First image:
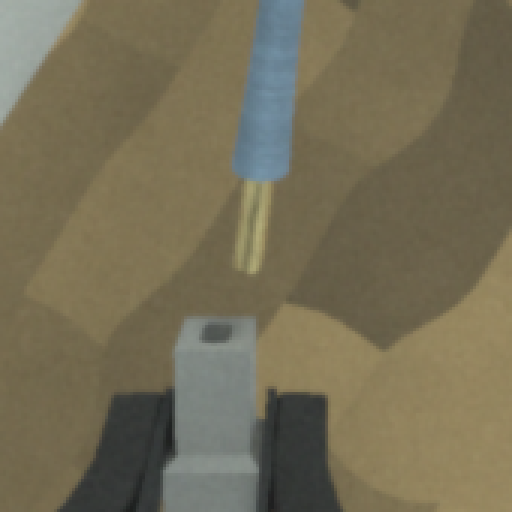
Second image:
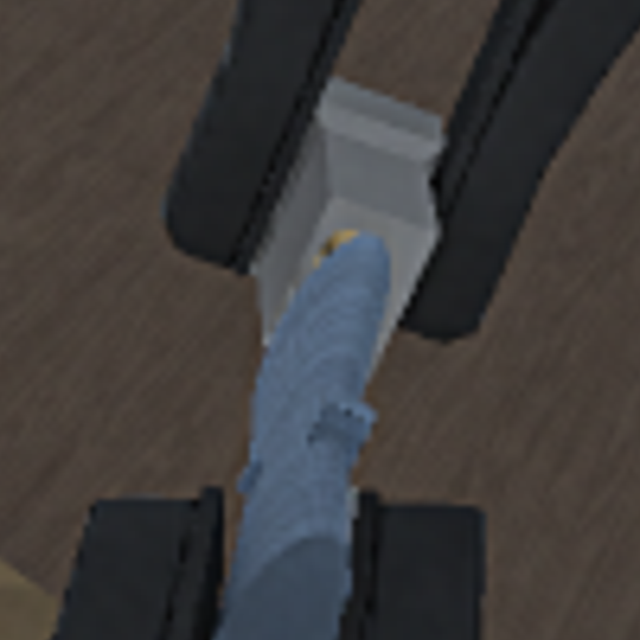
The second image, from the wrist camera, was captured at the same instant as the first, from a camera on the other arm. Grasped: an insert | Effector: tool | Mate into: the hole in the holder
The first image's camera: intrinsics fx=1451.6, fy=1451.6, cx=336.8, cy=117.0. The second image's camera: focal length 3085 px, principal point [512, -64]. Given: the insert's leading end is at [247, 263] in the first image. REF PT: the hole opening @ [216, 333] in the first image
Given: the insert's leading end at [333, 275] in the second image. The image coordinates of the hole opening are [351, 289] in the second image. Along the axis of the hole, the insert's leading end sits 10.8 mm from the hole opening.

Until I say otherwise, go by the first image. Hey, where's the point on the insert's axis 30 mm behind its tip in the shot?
[278, 28]

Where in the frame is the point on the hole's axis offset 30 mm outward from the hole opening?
[213, 107]

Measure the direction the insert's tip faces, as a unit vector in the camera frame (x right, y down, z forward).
[-0.13, 0.98, 0.14]

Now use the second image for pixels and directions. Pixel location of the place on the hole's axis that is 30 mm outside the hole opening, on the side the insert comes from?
[376, 475]

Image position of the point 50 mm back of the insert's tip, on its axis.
[275, 606]

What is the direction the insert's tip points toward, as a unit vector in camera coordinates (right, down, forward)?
[0.02, -0.31, 0.95]

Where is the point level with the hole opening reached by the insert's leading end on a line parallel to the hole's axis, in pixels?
[325, 215]

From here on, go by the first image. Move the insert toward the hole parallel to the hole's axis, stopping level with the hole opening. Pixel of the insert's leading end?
[248, 346]

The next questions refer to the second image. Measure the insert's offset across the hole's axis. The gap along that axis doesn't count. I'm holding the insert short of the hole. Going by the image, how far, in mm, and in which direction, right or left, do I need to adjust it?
1.3 mm, right

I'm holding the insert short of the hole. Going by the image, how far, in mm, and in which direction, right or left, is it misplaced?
1.3 mm, left

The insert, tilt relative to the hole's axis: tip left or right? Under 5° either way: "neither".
right

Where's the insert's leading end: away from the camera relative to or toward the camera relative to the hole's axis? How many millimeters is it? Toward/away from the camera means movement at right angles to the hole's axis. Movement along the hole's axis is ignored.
toward, 7.0 mm

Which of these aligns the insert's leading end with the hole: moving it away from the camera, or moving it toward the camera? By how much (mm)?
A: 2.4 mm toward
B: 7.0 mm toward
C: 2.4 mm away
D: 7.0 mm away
D

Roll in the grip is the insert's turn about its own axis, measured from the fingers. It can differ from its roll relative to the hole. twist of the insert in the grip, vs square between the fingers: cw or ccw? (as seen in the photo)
cw

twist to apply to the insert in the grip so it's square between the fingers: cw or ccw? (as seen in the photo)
ccw

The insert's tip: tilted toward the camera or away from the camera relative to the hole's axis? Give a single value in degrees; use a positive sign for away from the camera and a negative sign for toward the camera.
3

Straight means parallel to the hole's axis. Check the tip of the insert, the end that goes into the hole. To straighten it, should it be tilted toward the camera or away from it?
Toward the camera
